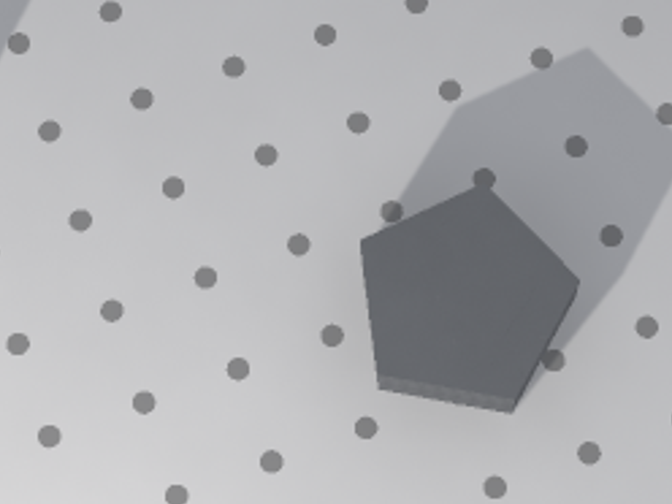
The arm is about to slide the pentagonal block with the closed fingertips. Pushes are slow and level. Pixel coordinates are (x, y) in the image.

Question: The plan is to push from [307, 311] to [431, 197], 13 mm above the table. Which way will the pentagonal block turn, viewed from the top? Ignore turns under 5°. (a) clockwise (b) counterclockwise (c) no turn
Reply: a
